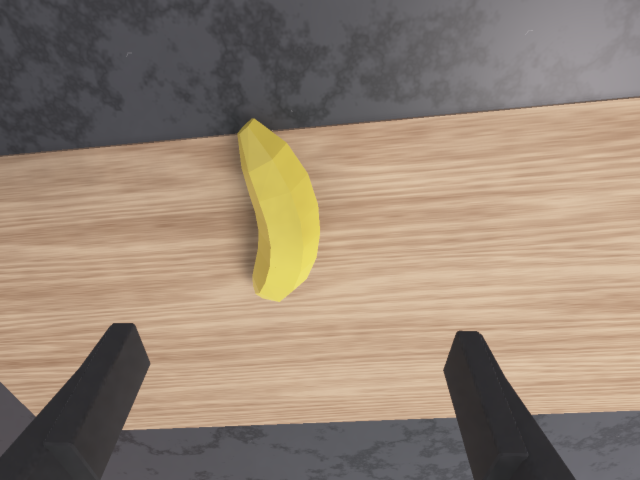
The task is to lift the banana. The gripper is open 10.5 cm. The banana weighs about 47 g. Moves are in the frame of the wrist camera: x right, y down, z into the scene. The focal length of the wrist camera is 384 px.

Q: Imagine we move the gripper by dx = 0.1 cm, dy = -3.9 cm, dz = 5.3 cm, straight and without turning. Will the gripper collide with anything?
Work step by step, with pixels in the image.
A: Path of the gripper's tip: (296, 347) to (305, 236)
Height above the table: 8.7 cm to 2.1 cm
Nothing is in the way.
Answer: No.

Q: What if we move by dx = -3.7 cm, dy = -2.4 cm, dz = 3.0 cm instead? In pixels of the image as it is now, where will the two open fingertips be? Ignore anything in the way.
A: (88, 268) and (336, 274)
